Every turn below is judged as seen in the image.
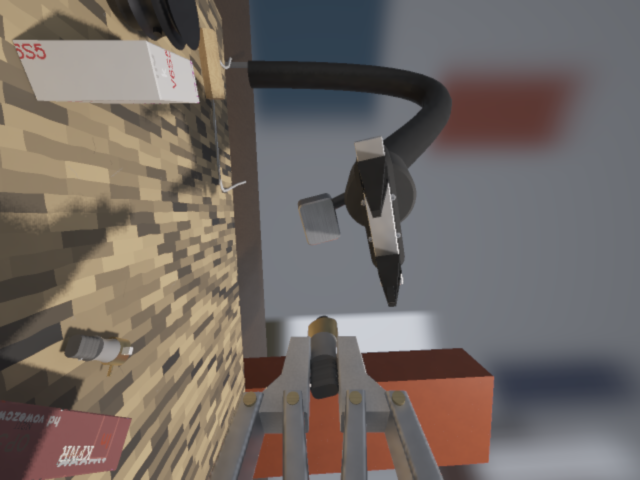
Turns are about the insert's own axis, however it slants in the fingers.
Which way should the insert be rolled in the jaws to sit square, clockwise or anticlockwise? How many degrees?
Clockwise, 16.2 degrees
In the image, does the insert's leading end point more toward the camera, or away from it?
Away
